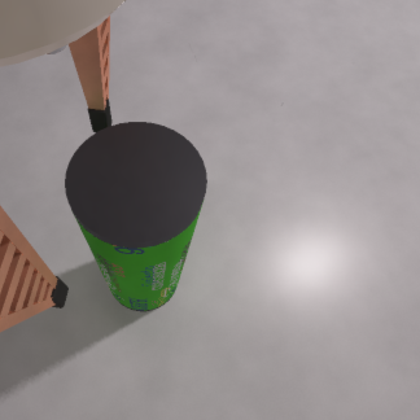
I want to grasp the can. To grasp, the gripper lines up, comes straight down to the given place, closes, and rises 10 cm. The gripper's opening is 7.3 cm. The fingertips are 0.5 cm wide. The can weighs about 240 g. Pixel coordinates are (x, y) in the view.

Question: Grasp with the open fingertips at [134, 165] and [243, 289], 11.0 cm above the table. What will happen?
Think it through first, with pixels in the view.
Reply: Way in: a finger hits the can at [123, 134].
Answer: A finger hits the can on the way in.
